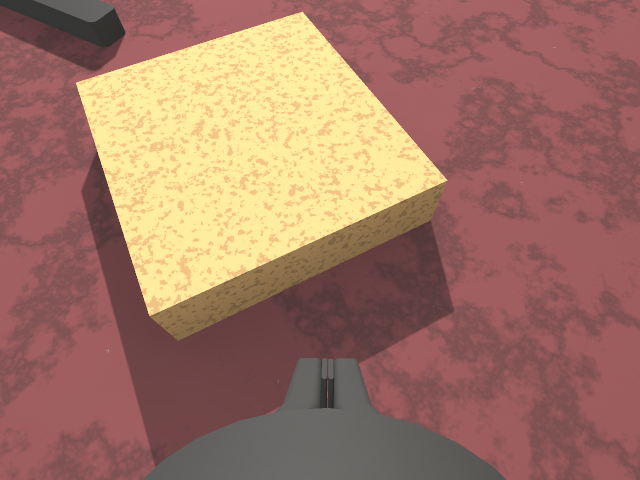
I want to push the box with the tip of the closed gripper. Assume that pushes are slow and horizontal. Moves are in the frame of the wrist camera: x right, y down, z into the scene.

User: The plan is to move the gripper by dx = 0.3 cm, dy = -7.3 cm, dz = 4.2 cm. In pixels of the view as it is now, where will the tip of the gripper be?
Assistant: [331, 191]

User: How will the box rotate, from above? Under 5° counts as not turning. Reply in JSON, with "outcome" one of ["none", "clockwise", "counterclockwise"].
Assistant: {"outcome": "counterclockwise"}

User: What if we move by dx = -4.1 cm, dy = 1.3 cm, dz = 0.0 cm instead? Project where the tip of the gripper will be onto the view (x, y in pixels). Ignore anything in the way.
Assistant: [213, 418]

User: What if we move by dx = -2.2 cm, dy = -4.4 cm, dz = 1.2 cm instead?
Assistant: [269, 259]

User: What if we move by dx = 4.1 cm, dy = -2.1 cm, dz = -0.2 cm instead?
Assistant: [442, 326]

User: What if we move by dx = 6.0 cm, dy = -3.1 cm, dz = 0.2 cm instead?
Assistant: [492, 295]
